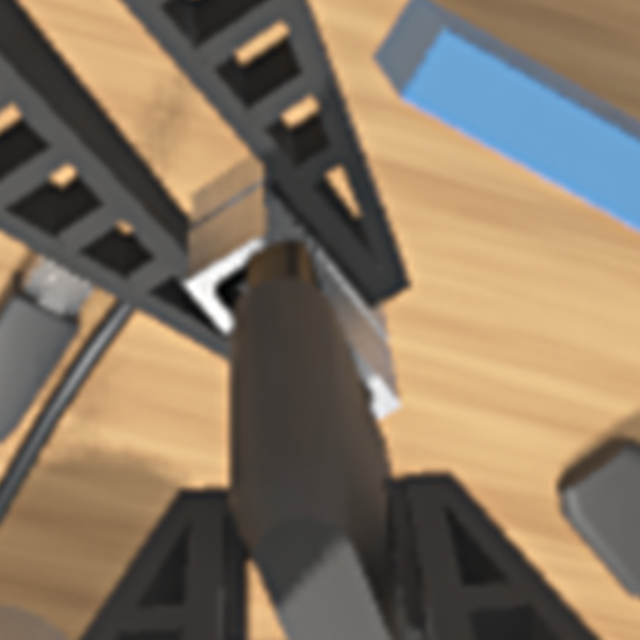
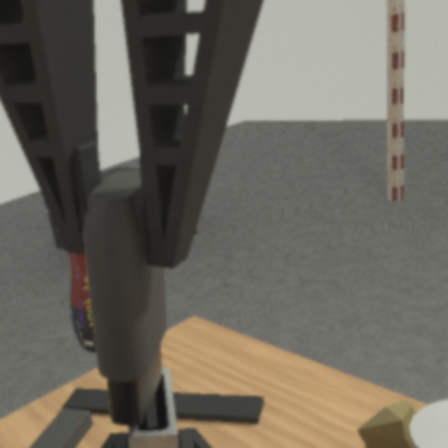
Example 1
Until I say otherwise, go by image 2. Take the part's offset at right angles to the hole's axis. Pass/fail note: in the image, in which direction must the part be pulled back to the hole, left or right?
Right
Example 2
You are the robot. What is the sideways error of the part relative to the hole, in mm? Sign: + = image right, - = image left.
-3 mm
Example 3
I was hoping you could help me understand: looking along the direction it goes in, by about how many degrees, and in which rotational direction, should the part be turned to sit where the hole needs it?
16° counterclockwise
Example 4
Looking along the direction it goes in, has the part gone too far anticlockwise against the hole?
No
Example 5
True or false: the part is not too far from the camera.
True
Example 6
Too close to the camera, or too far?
Too close.
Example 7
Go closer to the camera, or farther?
Farther.
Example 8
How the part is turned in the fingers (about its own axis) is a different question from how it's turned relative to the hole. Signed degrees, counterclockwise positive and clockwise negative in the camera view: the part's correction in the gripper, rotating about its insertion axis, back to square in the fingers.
-16°
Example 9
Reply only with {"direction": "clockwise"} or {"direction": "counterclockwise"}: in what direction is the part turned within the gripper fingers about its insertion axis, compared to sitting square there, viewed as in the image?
{"direction": "counterclockwise"}
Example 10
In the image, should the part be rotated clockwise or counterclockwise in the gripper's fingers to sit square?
clockwise
